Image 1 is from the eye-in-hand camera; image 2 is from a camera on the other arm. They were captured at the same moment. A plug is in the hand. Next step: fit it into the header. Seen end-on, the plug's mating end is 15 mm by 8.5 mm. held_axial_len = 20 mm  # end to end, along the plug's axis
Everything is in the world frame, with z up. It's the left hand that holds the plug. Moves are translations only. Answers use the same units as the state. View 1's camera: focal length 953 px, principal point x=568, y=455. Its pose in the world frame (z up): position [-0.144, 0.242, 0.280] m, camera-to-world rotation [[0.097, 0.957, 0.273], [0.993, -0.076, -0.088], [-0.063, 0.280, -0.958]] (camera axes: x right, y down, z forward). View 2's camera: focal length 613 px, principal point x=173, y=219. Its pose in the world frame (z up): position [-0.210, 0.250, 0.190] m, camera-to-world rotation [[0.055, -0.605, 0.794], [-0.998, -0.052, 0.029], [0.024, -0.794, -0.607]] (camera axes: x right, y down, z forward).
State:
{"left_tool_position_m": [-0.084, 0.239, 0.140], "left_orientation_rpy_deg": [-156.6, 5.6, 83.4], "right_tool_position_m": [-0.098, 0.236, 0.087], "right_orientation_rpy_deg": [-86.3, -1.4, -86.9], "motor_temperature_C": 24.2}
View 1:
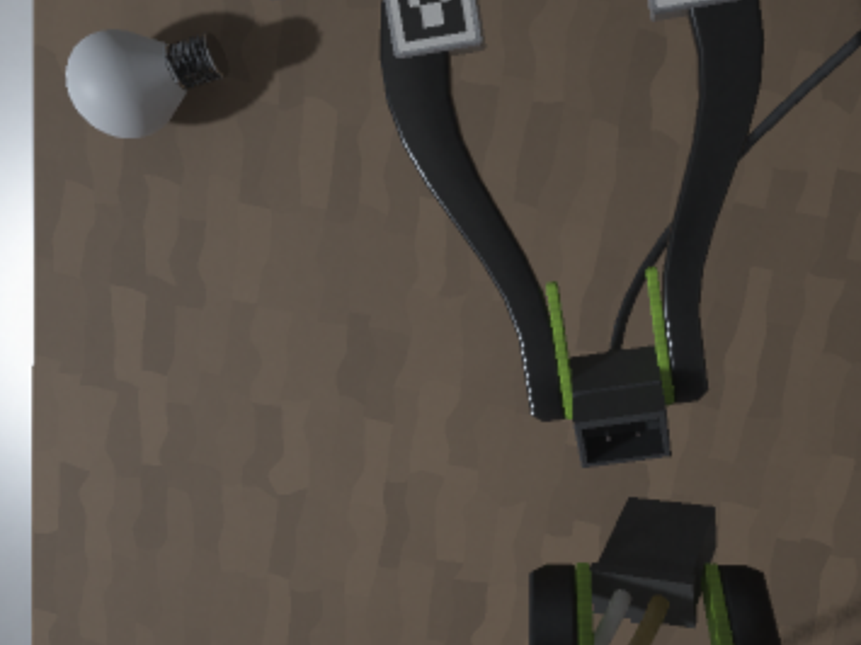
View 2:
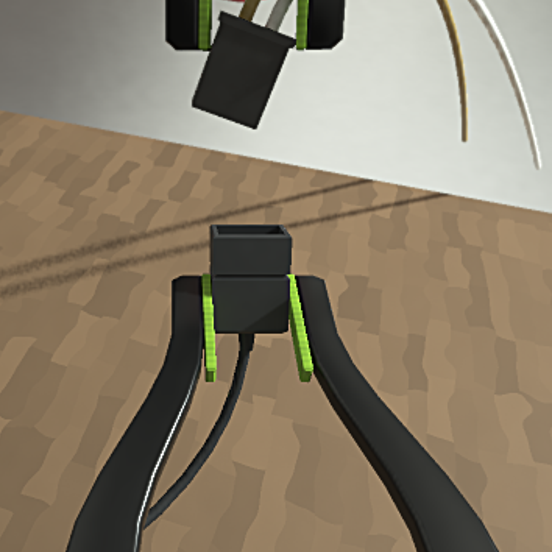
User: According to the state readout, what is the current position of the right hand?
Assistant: [-0.098, 0.236, 0.087]
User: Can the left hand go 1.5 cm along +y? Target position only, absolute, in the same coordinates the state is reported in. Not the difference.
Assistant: [-0.084, 0.254, 0.140]
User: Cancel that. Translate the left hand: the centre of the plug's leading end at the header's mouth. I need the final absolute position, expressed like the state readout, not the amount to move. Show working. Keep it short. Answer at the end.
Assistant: Now at [-0.084, 0.239, 0.140]
Move by [-0.007, -0.008, -0.026]
x: -0.084 - 0.007 = -0.091
y: 0.239 - 0.008 = 0.231
z: 0.140 - 0.026 = 0.114
Answer: [-0.091, 0.231, 0.114]
